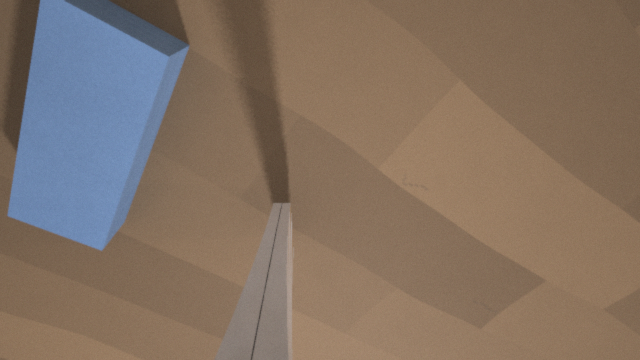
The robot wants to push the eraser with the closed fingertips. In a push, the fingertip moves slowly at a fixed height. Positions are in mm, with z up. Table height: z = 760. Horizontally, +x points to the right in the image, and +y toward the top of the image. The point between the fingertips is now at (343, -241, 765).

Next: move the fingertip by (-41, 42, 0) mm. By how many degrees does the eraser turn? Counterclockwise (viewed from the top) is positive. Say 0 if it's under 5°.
36
